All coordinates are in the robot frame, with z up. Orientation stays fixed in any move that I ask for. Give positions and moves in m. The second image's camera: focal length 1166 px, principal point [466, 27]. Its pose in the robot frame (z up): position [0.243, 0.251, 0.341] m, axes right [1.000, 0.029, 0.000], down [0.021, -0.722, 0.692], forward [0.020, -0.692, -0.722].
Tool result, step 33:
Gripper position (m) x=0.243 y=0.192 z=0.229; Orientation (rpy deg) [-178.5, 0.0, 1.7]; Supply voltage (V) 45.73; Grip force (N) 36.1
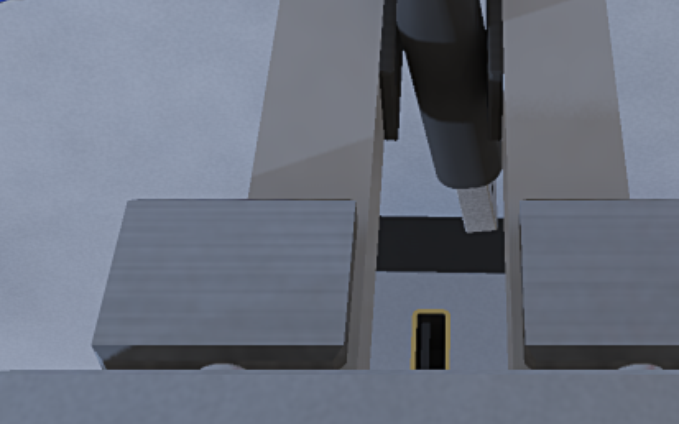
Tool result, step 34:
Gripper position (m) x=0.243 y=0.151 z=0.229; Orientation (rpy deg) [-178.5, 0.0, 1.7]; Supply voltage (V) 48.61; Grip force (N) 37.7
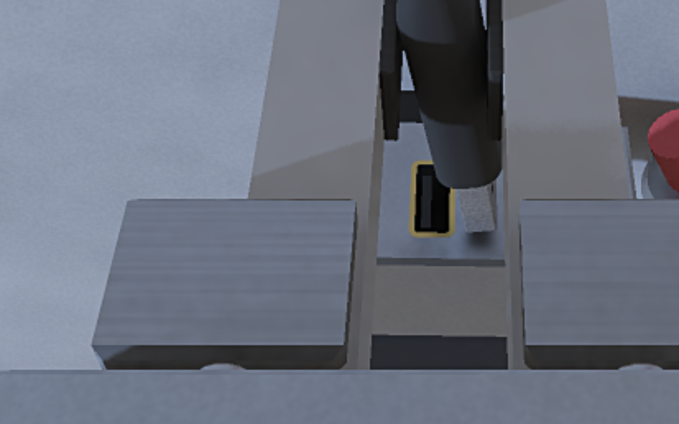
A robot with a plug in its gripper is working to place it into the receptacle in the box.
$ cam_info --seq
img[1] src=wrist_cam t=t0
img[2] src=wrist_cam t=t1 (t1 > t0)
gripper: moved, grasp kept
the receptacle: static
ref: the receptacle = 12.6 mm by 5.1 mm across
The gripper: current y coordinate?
0.151
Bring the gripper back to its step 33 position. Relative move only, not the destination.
x=0.000 y=0.041 z=0.000
